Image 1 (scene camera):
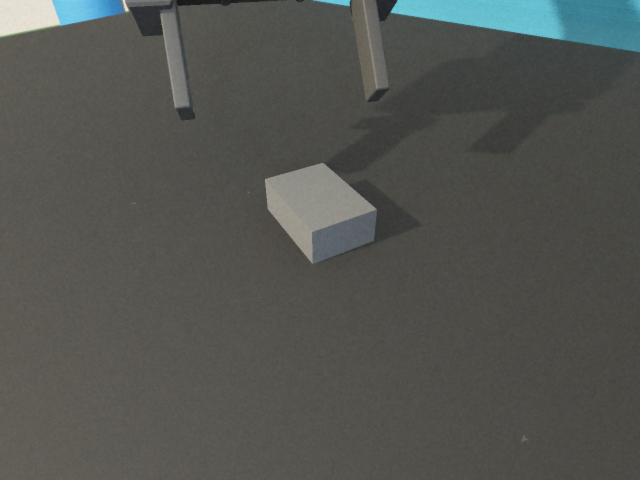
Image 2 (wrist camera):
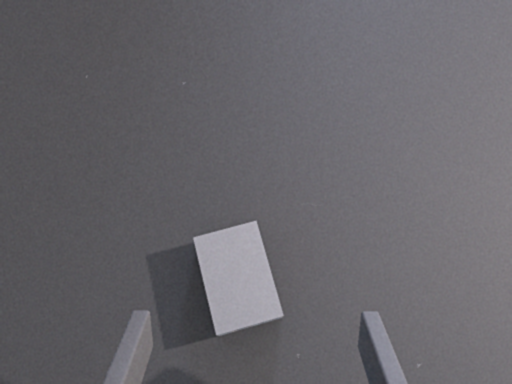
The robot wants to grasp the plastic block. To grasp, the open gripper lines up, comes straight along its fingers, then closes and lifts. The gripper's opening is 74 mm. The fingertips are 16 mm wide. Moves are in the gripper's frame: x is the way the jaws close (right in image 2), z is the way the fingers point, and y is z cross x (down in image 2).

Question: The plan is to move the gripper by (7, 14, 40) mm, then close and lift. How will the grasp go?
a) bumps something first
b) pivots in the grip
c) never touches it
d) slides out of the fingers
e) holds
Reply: e

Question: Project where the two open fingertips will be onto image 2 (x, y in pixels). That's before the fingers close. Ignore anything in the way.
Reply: (189, 295) and (353, 296)

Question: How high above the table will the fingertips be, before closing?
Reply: 6 mm

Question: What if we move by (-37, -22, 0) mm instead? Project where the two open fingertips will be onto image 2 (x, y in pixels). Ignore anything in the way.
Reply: (37, 273) and (255, 274)

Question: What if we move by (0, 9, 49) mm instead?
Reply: (176, 276) and (335, 277)

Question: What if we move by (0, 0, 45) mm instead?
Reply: (173, 264) and (337, 264)

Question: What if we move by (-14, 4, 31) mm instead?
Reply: (136, 288) and (311, 289)

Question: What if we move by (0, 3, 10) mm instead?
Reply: (158, 318) and (352, 319)
